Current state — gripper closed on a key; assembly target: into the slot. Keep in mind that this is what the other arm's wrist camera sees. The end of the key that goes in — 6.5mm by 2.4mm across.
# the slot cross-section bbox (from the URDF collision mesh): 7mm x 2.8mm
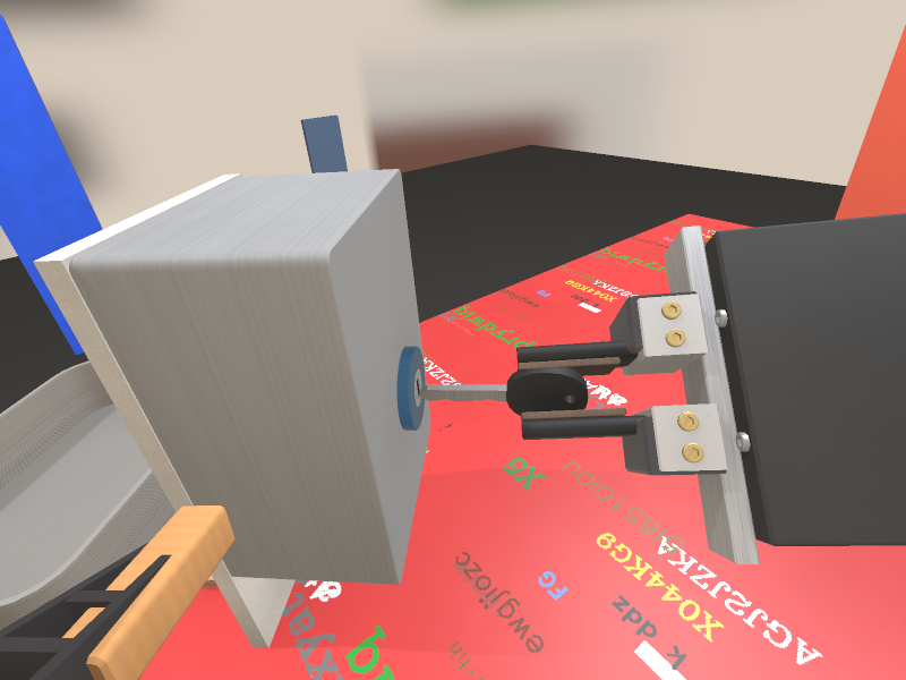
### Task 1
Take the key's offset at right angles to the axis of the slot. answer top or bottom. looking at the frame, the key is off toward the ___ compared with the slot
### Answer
bottom

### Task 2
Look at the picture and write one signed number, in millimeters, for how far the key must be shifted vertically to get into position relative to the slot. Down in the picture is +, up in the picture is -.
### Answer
-1.8 mm

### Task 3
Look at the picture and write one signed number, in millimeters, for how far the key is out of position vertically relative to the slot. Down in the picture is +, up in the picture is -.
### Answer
+1.8 mm

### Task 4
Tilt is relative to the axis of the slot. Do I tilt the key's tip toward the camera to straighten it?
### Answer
Yes.
